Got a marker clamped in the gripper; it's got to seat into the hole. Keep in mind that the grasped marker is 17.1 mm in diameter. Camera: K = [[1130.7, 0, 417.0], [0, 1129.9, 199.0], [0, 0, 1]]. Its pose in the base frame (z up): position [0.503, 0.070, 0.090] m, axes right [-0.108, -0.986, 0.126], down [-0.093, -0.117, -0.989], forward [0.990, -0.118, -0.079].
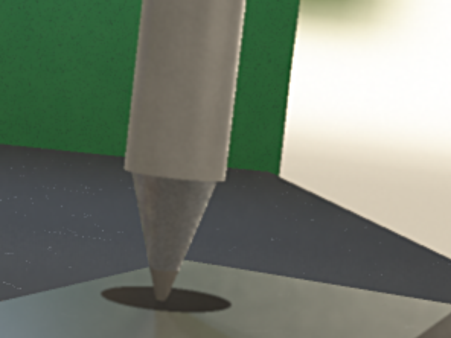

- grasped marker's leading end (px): (160, 299)
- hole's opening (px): (166, 298)
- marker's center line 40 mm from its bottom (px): (186, 70)
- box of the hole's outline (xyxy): [101, 285, 231, 312]
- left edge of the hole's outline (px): (100, 292)
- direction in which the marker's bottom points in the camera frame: [-0.13, 0.99, 0.08]
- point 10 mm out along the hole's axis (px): (173, 242)

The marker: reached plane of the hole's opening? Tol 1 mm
yes
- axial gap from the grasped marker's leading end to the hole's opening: 0.2 mm
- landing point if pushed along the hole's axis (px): (160, 300)
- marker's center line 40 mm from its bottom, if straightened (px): (186, 70)

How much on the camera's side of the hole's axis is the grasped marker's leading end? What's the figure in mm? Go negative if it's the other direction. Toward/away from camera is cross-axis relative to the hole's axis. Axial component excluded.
+1.9

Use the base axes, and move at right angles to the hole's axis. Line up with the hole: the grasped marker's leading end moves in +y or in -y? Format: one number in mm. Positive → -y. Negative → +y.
+0.8

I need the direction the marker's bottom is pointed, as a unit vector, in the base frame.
[0.00, 0.00, -1.00]

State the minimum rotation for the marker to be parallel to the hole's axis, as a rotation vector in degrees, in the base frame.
[0, 0, 0]

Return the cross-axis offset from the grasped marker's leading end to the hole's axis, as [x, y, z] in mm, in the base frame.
[2.0, -0.8, 0.0]
